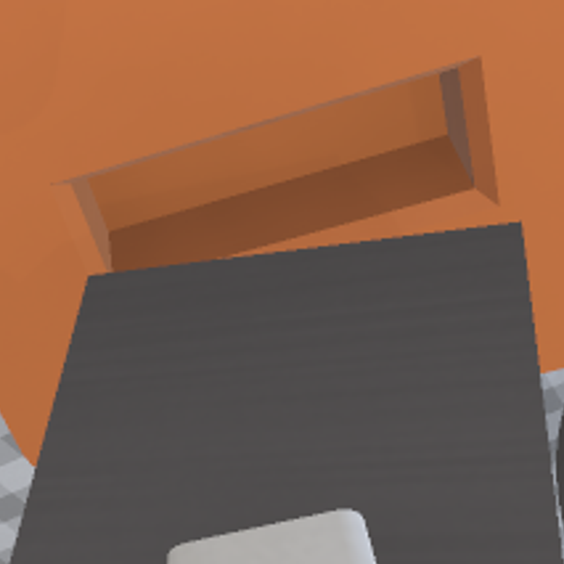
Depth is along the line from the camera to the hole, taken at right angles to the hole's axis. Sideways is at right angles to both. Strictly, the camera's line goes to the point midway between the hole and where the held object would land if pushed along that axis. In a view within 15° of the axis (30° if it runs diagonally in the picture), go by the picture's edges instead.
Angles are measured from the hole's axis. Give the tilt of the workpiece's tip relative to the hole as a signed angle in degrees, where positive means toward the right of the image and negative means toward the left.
+13°
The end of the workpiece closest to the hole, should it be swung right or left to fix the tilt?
It should be swung left.
